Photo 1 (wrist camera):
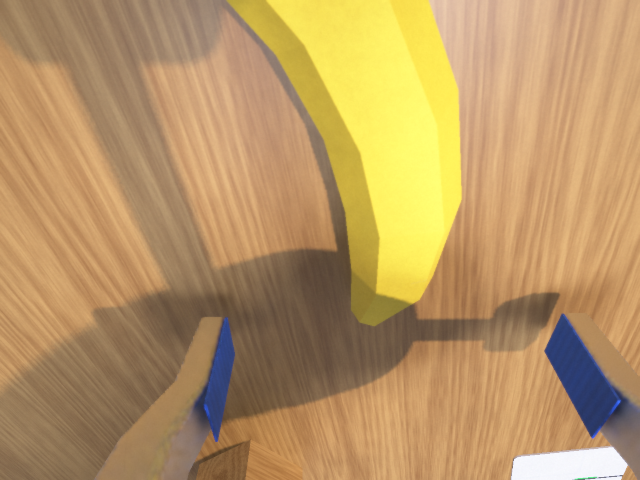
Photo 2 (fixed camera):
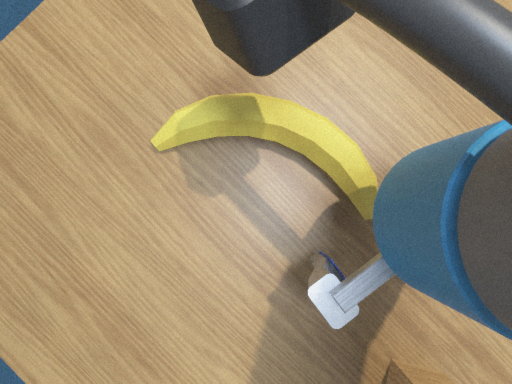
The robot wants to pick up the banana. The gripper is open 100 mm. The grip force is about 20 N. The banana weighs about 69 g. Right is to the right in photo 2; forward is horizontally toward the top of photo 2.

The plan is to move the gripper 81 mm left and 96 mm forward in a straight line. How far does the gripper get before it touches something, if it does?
About 98 mm
